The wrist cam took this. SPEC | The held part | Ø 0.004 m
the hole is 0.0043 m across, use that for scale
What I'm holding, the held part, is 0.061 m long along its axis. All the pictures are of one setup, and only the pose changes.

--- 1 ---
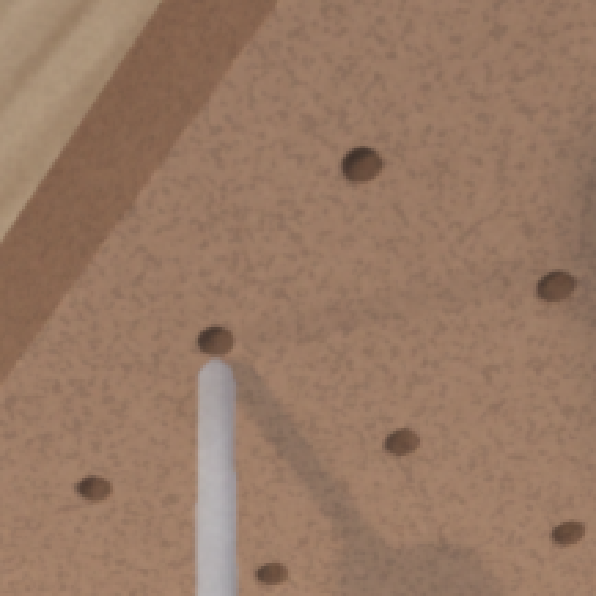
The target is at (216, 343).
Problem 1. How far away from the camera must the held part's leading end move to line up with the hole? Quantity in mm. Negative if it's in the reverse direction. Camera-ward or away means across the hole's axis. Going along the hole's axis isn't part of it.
0.0
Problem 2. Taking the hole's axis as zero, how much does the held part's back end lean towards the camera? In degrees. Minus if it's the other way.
0
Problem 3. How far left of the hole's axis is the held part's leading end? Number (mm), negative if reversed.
0.0
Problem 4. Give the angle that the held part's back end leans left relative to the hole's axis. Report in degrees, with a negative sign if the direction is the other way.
0
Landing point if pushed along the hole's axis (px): (216, 343)
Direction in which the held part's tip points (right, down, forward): [0.00, -0.70, 0.71]

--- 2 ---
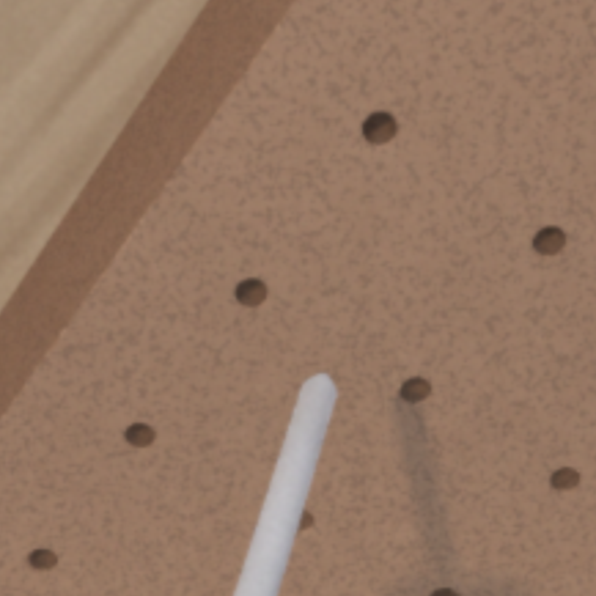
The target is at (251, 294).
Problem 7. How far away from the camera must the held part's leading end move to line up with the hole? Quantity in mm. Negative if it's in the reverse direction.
5.8
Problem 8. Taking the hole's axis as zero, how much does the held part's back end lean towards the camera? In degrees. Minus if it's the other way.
-2
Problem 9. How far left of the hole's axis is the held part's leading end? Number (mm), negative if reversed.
-8.0
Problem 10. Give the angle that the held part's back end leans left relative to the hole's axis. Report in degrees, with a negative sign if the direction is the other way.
14
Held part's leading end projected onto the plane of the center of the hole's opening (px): (310, 250)
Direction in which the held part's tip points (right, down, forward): [0.23, -0.66, 0.71]

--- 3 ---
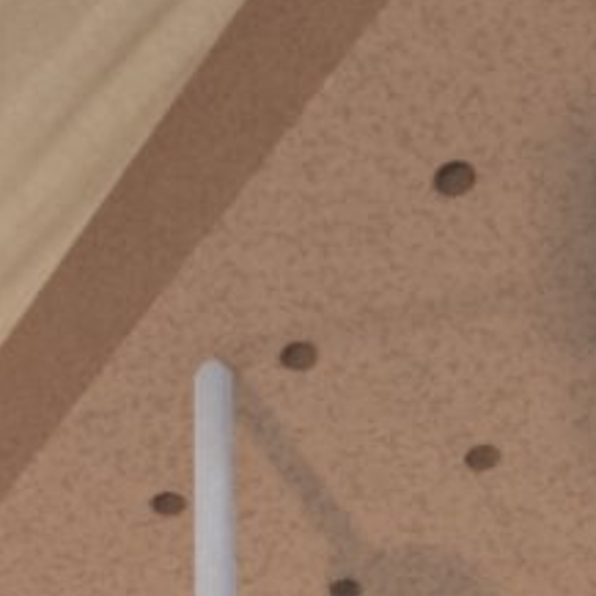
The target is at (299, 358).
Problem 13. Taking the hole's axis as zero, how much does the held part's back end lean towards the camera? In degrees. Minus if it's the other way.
0
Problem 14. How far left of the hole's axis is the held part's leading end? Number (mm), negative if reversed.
9.8
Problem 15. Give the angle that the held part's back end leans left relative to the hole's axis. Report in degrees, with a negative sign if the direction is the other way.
0
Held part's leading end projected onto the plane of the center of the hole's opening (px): (213, 360)
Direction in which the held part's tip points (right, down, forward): [-0.01, -0.70, 0.71]

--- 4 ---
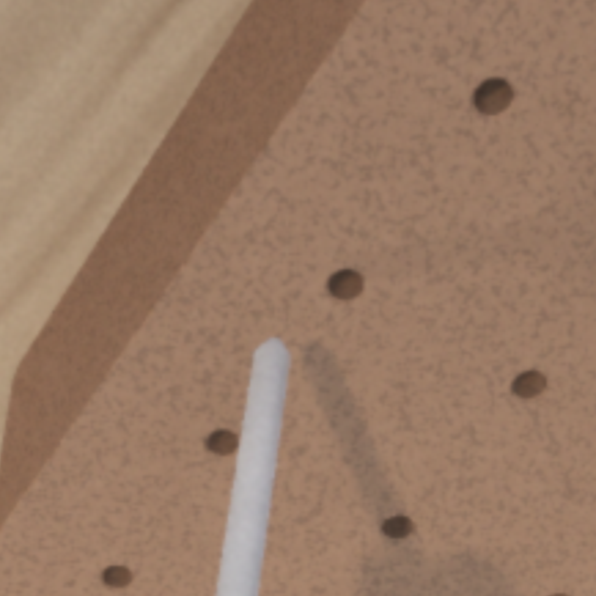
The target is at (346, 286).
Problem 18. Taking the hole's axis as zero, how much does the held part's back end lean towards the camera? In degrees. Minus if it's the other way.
-5
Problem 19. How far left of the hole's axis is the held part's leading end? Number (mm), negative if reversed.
8.7
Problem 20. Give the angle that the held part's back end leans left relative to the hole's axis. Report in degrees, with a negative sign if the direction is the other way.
8
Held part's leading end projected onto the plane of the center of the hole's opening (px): (271, 290)
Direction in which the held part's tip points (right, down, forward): [0.12, -0.74, 0.66]
